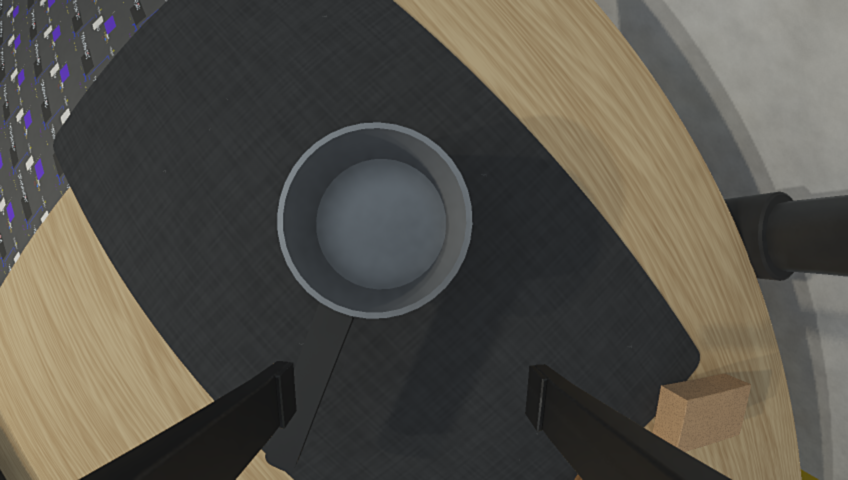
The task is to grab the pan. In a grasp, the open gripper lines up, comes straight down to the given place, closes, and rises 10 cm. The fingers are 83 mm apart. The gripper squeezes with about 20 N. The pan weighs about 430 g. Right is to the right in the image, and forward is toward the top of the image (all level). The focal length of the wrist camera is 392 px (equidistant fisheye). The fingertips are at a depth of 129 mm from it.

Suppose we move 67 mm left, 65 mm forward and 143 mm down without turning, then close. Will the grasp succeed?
Yes

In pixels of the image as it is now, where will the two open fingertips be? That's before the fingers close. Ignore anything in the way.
(262, 223) and (374, 224)

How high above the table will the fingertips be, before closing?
11 mm

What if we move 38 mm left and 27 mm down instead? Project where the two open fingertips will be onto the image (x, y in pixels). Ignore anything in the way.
(232, 358) and (419, 370)

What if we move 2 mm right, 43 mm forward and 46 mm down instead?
(325, 261) and (507, 264)
